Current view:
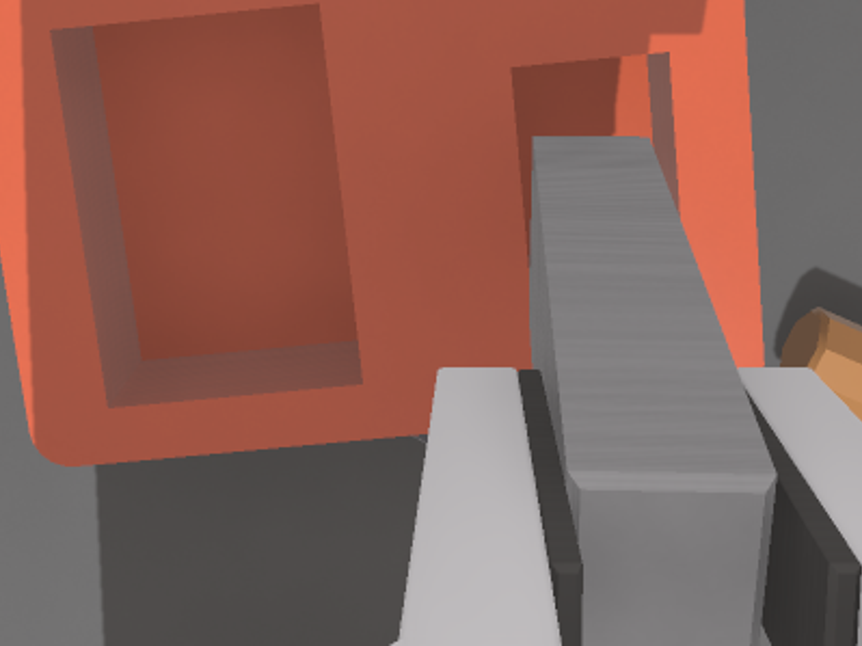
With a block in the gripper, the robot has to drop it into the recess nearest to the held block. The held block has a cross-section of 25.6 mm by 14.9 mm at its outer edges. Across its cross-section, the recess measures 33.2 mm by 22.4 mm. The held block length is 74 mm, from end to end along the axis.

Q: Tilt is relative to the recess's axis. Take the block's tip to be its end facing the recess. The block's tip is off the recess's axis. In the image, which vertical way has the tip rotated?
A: Up

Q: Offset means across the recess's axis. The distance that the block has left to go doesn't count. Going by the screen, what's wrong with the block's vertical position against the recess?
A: It's low

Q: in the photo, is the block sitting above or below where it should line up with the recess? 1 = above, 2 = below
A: 2

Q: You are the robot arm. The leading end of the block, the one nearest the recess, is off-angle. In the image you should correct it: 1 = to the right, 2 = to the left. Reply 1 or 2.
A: 2

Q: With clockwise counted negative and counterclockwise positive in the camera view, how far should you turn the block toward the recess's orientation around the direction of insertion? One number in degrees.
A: +5.6°

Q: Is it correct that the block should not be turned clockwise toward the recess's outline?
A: Yes

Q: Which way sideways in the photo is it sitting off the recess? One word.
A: left

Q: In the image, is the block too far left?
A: Yes

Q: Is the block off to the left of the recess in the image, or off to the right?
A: It's off to the left.
